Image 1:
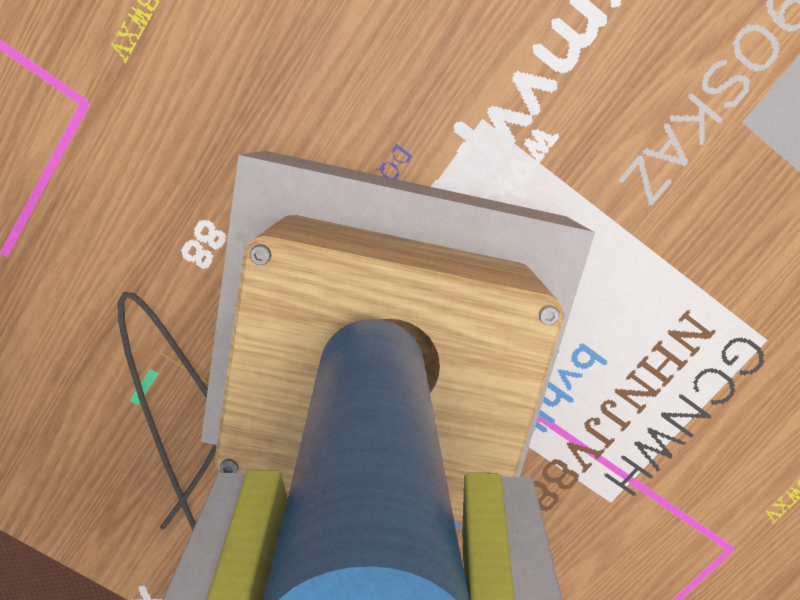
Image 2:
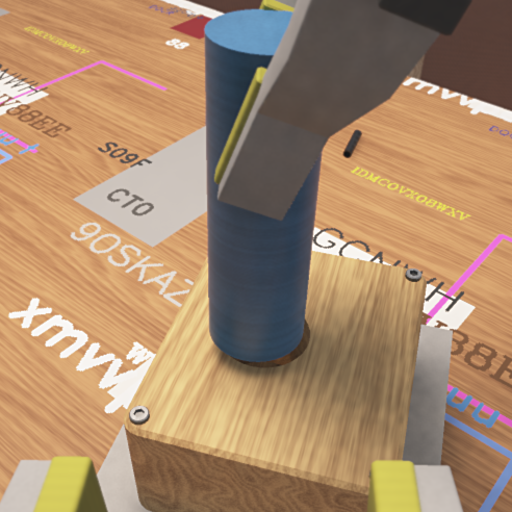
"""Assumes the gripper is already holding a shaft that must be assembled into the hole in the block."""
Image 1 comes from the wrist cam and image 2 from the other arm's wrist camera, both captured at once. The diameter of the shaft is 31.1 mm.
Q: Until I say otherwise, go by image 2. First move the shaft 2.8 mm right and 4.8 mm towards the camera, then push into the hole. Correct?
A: No. That move goes the wrong way. Tilt the shaft's back end 3° towards the camera, pivoting on its tip. Shift the shaft 2.8 mm right and 4.8 mm away from the camera. Then slide it straight in.
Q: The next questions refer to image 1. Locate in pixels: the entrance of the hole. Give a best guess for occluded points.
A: (389, 366)
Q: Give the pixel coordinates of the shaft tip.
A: (372, 368)
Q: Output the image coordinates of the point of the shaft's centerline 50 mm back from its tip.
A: (370, 462)
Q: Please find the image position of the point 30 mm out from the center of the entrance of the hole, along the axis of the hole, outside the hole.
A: (386, 411)
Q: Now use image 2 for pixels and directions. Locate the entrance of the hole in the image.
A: (264, 332)
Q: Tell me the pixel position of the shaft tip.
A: (256, 327)
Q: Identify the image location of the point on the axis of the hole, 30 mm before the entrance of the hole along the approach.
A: (266, 266)
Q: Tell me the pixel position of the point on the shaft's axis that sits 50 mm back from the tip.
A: (261, 199)
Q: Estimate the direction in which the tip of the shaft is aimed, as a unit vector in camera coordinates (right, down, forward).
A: [-0.04, 0.78, 0.62]
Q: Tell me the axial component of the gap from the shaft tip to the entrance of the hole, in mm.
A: 7.5 mm
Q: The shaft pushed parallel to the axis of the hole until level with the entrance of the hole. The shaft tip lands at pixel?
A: (255, 342)
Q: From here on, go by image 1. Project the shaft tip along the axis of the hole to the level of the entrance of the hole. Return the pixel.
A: (373, 358)
